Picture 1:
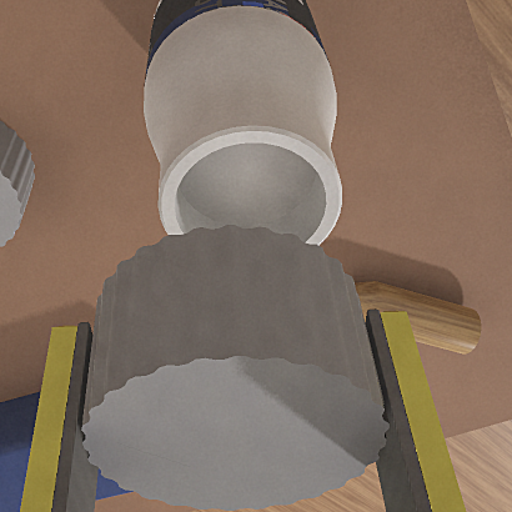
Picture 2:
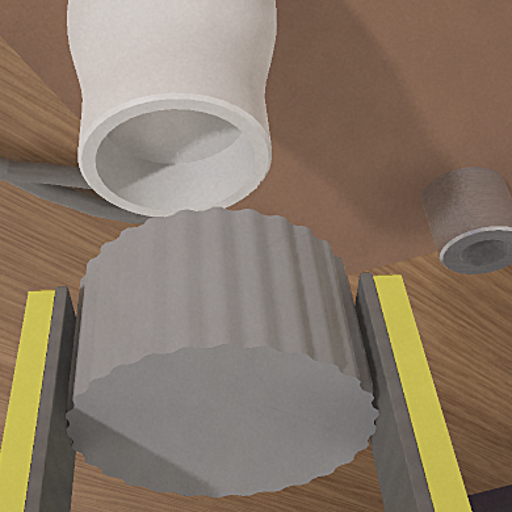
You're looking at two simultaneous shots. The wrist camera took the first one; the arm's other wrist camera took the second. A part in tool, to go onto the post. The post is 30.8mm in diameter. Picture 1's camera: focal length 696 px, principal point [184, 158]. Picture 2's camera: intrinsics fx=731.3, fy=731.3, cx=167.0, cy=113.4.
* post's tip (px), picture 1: [250, 206]
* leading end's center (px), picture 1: [227, 316]
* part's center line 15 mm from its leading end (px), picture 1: [232, 416]
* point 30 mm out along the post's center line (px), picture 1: [265, 347]
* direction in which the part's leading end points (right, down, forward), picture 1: [0.00, -0.65, 0.76]
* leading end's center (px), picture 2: [213, 297]
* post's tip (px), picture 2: [175, 164]
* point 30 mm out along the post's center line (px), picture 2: [179, 342]
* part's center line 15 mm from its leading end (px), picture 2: [219, 402]
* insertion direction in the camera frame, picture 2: [-0.01, -0.73, 0.68]
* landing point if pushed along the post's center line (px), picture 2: [205, 161]
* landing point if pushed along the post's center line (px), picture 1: [221, 209]

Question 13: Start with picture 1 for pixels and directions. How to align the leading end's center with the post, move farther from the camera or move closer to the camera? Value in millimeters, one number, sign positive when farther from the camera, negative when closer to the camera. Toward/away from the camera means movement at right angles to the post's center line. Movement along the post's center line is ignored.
-0.2

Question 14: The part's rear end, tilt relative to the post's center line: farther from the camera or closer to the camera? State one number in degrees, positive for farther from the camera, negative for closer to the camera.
7

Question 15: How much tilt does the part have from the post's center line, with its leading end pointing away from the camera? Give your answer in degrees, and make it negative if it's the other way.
-7

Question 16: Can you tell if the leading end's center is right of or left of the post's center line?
left
